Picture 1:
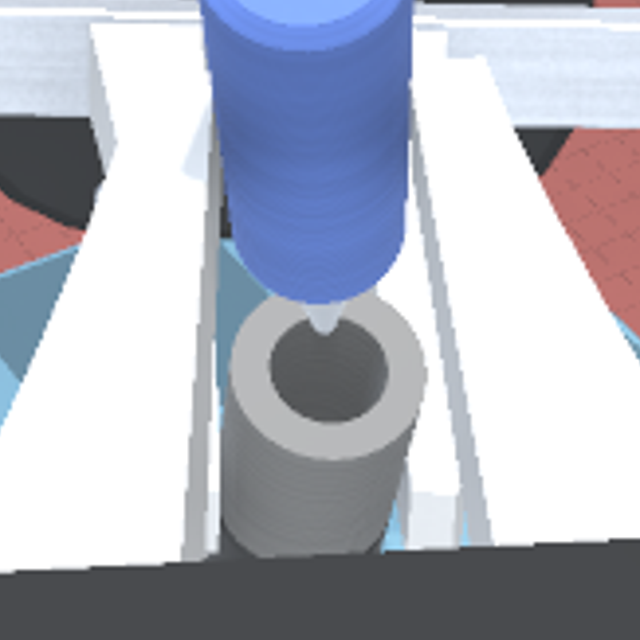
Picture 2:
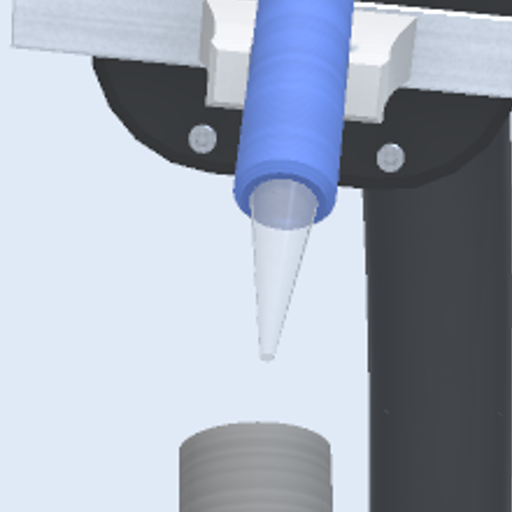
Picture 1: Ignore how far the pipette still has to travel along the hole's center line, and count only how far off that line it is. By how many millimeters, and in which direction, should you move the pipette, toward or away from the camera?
2.4 mm away from the camera

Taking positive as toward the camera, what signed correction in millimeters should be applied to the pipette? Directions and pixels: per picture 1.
-2.4 mm

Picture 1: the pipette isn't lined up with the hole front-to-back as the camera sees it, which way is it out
forward, toward the camera

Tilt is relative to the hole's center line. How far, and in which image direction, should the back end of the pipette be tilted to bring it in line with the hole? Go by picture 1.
4° to the right

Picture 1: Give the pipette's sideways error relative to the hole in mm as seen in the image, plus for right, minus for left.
-1.0 mm

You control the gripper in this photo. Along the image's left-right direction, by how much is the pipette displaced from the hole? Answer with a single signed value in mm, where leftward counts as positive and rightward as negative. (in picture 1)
+1.0 mm

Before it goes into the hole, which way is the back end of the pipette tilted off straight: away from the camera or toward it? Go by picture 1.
The back end is tilted 10° toward the camera.
